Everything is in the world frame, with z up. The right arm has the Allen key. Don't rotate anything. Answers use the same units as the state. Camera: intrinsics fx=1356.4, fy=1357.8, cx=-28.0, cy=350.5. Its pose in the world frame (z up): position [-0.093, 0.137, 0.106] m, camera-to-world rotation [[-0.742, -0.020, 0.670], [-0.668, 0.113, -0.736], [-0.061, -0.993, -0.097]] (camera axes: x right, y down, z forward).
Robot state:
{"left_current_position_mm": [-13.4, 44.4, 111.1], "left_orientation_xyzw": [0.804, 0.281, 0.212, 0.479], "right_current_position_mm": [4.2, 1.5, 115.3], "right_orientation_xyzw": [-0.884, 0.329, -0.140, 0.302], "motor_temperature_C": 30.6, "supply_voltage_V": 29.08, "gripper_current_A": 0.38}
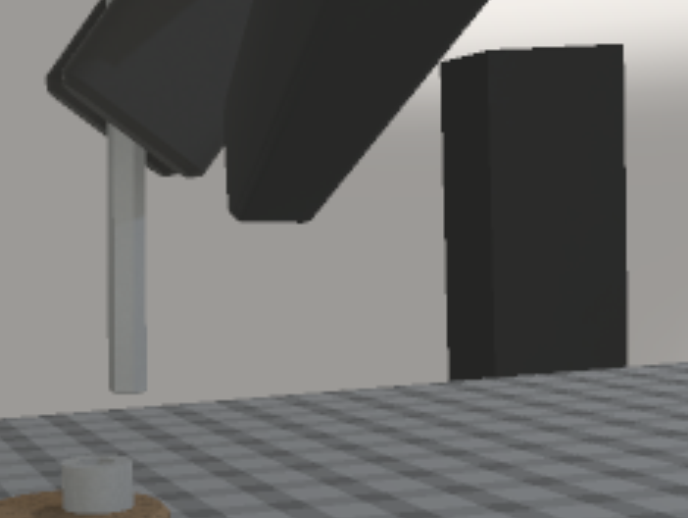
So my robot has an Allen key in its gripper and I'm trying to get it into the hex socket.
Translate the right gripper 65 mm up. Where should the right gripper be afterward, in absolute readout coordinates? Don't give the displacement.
[4.2, 1.5, 180.3]
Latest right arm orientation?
[-0.884, 0.329, -0.140, 0.302]
